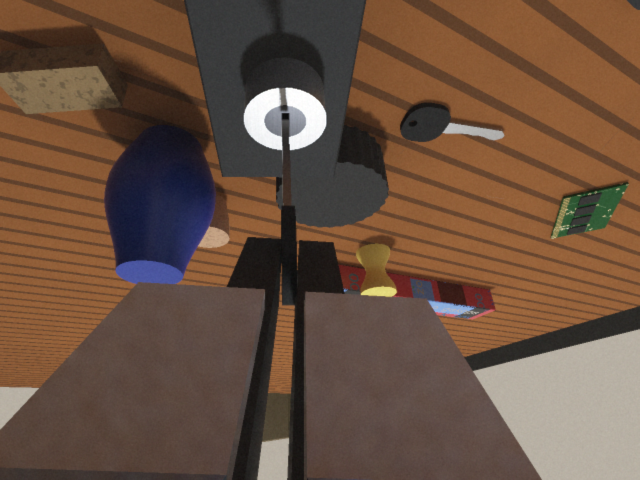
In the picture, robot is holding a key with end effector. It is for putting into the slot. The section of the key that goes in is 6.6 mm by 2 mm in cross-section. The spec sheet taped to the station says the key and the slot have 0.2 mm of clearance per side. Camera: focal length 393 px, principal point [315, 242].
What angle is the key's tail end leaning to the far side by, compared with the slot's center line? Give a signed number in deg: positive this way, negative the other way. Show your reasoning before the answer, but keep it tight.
Tip at [285, 122]
50 mm back along its center line: [288, 285]
If it were straight, that would be at [288, 285]
The difference has a component of 0.4 px to the near side
At about 1.74 px/mm, that's 0.4 / 1.74 = 0.2 mm
Its tail end leans asin(0.2 / 50) = 0° that way
Answer: 0
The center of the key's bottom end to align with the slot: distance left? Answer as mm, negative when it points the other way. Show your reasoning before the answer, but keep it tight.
Tip at [285, 122], slot at [285, 121]
Gap along the axis ≈ 3.4 mm
Pushed straight in, it lands at [284, 113]
Its miss has a component of 0.4 px left
Scale that way ≈ 3.44 px/mm
Offset = 0.4 / 3.44 = 0.1 mm
Answer: -0.1
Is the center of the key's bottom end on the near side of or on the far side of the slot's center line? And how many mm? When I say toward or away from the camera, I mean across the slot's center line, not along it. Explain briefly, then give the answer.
Tip at [285, 122], slot at [285, 121]
Gap along the axis ≈ 3.4 mm
Pushed straight in, it lands at [284, 113]
Its miss has a component of 8.4 px to the near side
Scale that way ≈ 2.6 px/mm
Offset = 8.4 / 2.6 = 3.2 mm
Answer: near side, 3.2 mm
